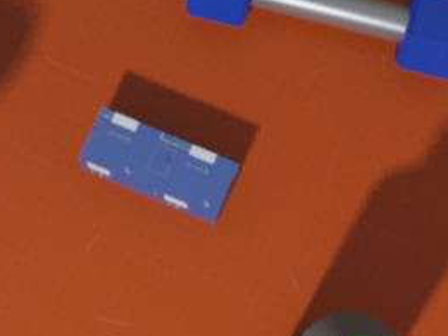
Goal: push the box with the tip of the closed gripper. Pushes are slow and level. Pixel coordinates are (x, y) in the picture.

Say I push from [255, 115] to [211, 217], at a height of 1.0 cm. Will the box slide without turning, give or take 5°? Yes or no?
No

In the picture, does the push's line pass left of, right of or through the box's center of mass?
Right of it

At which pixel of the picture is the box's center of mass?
[159, 166]
